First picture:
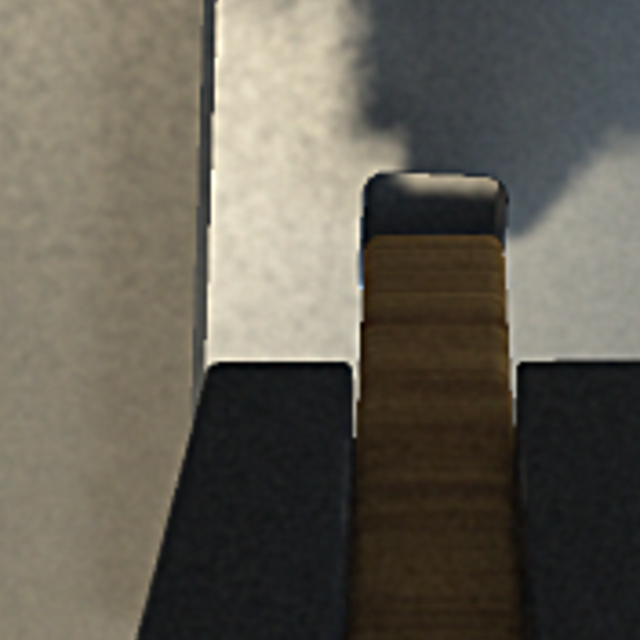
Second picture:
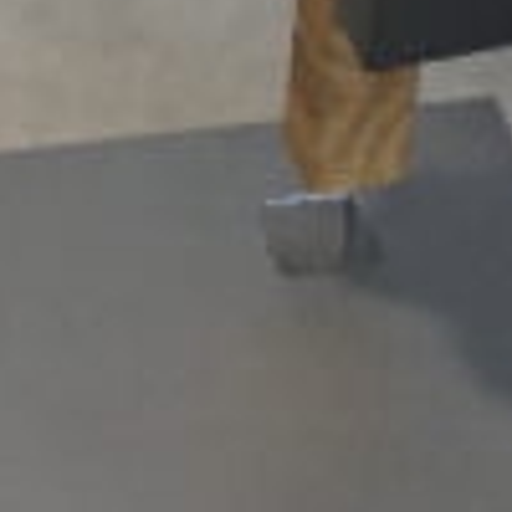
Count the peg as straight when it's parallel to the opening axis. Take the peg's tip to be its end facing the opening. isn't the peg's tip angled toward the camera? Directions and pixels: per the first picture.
yes
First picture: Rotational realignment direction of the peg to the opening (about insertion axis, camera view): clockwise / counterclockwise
clockwise
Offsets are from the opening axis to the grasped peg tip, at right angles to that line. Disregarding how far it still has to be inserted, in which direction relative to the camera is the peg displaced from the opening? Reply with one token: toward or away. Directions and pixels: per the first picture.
toward
